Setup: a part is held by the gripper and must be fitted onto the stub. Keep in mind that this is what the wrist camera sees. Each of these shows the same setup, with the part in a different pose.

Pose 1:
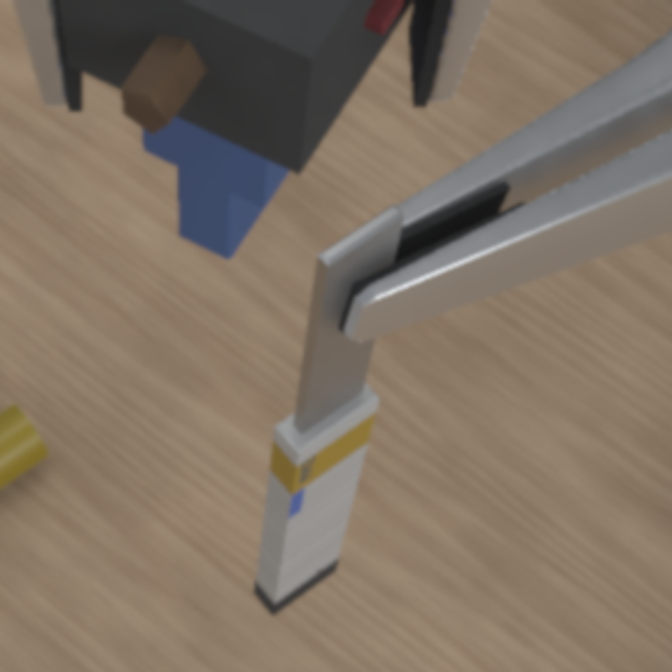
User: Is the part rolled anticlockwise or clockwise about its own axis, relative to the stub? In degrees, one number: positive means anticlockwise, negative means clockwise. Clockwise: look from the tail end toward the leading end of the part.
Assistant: 23

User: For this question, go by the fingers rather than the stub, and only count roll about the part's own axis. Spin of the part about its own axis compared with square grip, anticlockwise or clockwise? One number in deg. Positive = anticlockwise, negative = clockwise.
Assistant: -30

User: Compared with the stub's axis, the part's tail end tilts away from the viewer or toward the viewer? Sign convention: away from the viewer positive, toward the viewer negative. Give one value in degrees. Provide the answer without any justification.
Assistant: 0
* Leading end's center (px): [241, 192]
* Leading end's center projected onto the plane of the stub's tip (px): [236, 294]

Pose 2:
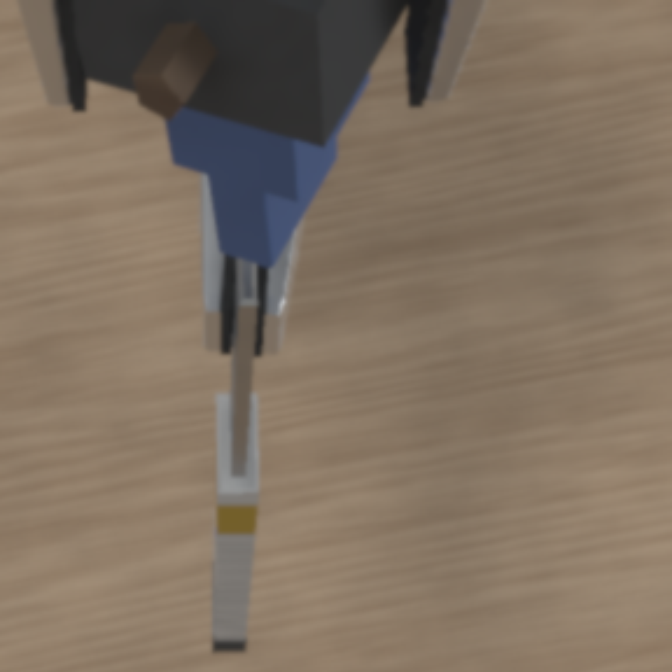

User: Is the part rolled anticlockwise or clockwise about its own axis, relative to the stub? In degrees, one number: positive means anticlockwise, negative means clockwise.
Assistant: -27

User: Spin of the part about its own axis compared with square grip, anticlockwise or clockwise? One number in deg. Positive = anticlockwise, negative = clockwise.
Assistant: -28

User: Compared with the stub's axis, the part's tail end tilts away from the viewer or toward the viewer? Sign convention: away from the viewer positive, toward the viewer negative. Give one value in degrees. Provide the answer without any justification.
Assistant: 5
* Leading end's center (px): [278, 204]
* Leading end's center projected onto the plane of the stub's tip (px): [274, 255]

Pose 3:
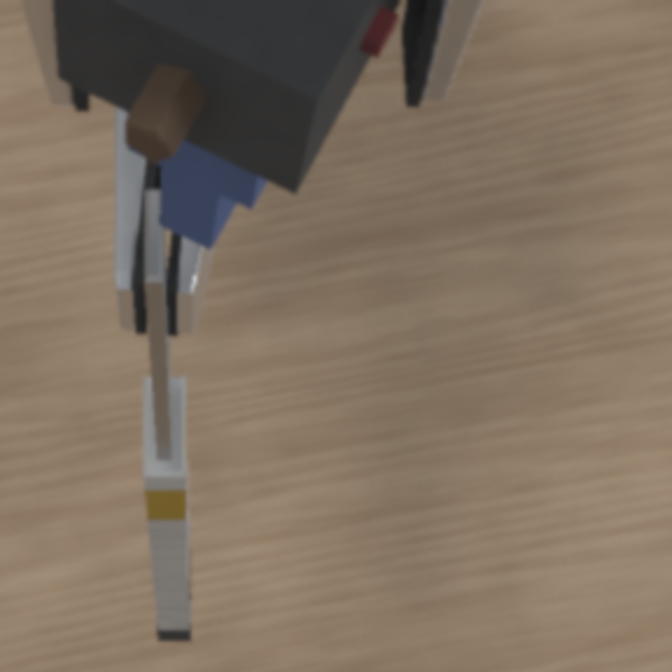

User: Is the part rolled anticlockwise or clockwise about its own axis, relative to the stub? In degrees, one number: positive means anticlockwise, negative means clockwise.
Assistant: -27

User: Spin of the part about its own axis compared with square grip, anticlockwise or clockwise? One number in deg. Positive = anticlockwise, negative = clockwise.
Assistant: -27

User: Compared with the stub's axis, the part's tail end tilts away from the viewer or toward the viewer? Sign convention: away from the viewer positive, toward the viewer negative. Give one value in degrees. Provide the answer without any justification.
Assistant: -6
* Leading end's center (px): [218, 177]
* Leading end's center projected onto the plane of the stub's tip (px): [217, 212]
